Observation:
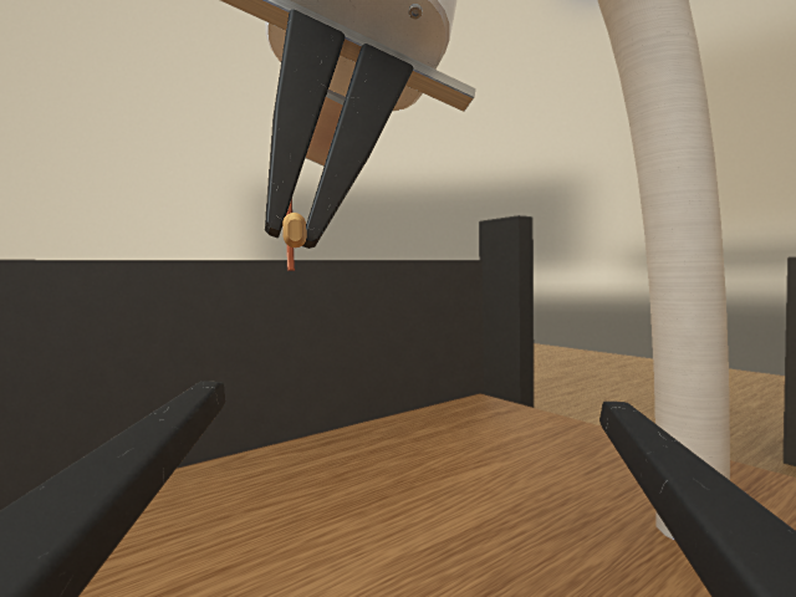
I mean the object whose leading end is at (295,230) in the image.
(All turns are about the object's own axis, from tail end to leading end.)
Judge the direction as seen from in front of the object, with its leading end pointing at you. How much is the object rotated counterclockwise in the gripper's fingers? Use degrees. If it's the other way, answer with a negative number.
19.3
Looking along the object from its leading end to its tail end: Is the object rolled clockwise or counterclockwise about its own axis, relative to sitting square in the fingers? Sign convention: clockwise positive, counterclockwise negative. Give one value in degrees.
-19.3
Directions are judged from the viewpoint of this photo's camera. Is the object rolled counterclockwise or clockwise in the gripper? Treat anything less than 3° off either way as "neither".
Counterclockwise
